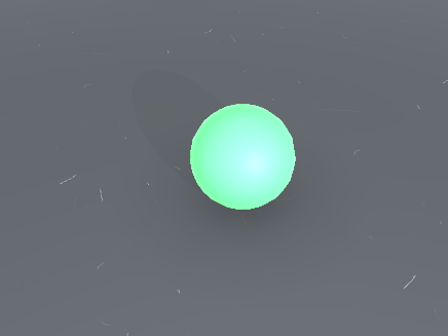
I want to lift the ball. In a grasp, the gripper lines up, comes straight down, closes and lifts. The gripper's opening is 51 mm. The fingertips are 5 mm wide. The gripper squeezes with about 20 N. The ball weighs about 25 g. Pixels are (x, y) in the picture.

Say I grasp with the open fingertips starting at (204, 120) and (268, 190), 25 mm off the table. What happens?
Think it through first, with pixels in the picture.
Way in: clear.
The fingers overlap it by 18 mm from their tips.
Width at the pads: 41 mm
Once gripped, the pads press on it about 15° from head-on.
Weight: about 25 g
Center of mass: (242, 156), 4 mm horizontally from the middle of where it's gripped
The pads can hold that.
Answer: It's held firmly, and lifts cleanly.
